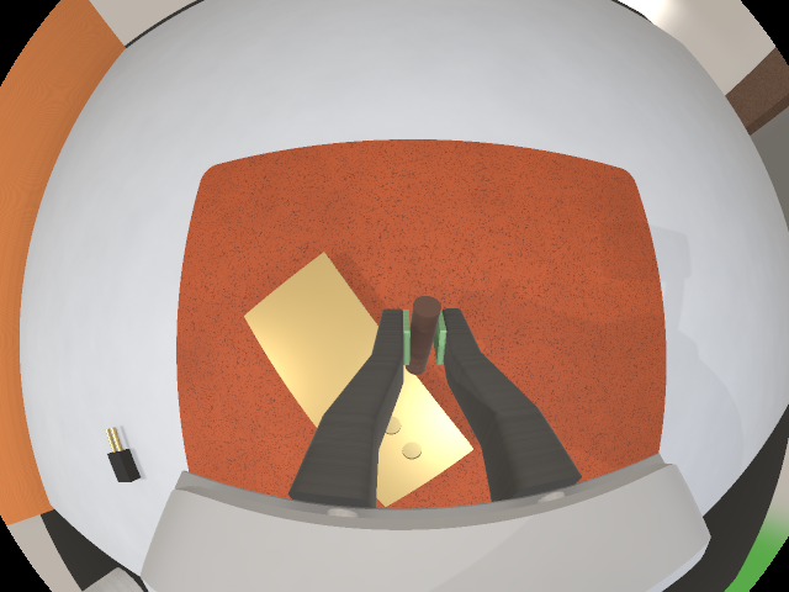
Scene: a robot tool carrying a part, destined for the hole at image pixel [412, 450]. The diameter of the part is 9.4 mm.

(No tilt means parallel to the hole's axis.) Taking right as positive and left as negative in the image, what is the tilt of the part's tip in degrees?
-3°
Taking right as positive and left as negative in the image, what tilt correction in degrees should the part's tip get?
3°
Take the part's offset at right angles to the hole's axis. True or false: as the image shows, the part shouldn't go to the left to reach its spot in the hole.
False
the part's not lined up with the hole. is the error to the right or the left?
to the right
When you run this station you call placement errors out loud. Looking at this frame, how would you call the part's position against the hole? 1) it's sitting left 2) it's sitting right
2
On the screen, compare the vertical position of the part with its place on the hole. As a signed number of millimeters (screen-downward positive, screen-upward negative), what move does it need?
+44.5 mm
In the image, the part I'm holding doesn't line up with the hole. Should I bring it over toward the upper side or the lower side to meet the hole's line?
lower
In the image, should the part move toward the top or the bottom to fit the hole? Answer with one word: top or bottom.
bottom
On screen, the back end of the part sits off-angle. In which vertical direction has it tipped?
Up
